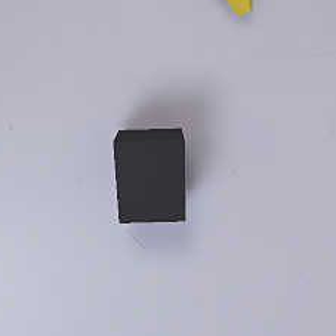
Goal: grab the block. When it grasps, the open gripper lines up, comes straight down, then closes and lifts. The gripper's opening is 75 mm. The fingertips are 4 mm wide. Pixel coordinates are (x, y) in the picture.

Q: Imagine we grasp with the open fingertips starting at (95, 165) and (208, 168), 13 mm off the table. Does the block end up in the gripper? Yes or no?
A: Yes
